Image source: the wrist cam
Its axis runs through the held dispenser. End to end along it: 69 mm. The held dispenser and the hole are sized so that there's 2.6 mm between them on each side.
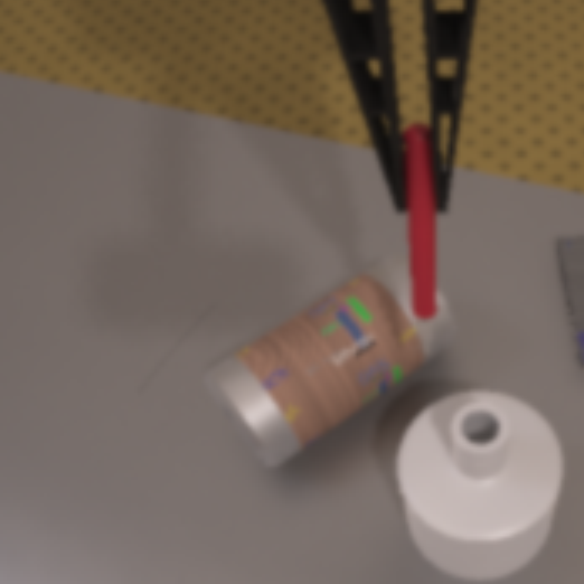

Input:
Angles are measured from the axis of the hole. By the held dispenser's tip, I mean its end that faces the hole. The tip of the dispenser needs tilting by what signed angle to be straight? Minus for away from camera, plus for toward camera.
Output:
-9°

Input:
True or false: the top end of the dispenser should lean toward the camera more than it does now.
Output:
True

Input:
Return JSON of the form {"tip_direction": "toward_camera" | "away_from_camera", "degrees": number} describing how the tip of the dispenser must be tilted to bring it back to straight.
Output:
{"tip_direction": "away_from_camera", "degrees": 9}

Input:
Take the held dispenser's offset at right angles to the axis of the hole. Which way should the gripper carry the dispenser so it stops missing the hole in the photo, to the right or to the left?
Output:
It should carry it to the right.

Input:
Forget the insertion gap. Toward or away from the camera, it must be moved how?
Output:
Toward the camera

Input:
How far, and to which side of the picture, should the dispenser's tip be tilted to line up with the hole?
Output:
2° to the right
